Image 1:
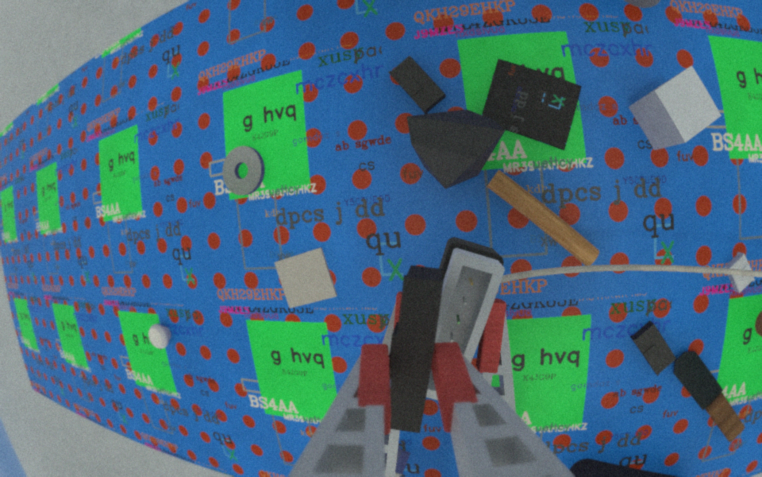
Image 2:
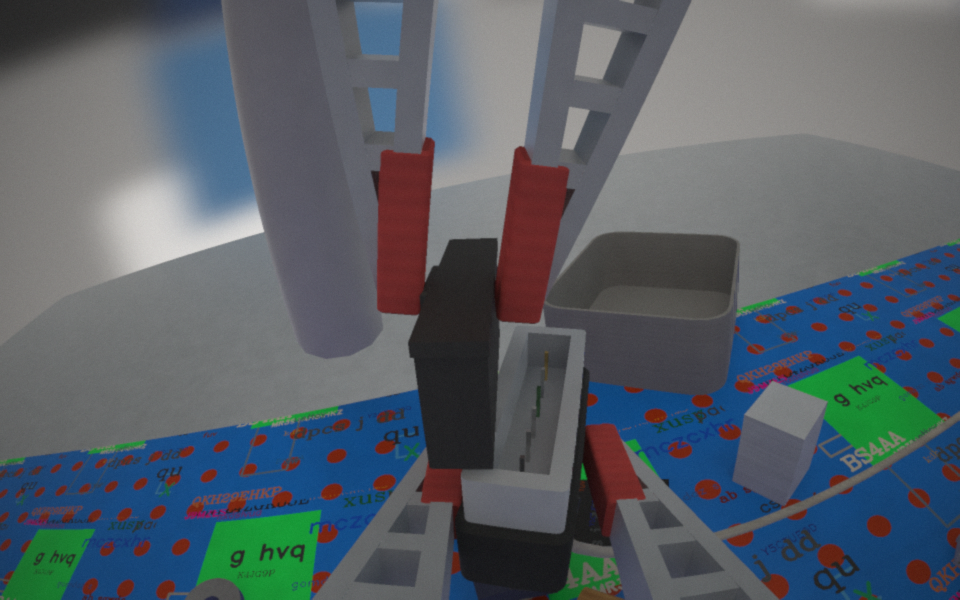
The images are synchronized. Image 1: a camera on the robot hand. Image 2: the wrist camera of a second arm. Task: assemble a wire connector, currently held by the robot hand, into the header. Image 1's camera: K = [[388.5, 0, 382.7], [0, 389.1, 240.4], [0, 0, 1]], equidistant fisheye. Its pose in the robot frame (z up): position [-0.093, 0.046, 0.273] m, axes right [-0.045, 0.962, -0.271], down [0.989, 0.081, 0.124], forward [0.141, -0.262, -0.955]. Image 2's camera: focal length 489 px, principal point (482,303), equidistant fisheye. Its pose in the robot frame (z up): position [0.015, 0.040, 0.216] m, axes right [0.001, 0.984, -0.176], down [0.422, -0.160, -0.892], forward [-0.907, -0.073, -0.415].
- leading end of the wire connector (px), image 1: (417,333)
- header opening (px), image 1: (455,334)
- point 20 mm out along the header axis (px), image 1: (459,364)
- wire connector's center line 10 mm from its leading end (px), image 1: (415,346)
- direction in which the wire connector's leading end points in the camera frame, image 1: [0.14, -0.11, 0.98]
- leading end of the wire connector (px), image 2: (471,389)
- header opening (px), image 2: (536,389)
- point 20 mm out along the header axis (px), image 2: (539,278)
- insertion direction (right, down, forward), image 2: [0.03, 0.91, 0.42]
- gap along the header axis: 0.6 mm
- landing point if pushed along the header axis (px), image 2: (471,393)
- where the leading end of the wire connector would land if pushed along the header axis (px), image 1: (417,332)
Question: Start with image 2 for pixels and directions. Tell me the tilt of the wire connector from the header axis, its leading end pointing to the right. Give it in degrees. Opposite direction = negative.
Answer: 1
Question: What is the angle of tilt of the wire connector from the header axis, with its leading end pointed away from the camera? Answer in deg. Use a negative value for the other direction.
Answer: -1
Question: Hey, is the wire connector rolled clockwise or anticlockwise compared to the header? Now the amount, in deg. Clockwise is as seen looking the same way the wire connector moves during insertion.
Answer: anticlockwise, 10°
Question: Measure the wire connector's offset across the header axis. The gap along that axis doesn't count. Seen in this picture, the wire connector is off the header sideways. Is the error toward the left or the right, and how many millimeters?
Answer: Toward the left, 10.8 mm
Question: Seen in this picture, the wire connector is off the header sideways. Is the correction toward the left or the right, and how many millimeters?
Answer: Toward the right, 10.8 mm
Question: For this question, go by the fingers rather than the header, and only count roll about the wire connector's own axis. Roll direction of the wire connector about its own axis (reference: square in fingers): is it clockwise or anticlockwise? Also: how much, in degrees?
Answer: clockwise, 6°
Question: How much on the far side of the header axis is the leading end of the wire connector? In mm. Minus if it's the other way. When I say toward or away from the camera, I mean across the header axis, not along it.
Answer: -0.7
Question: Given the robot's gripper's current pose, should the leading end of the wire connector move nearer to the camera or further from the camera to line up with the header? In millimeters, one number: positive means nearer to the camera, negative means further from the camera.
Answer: -0.7
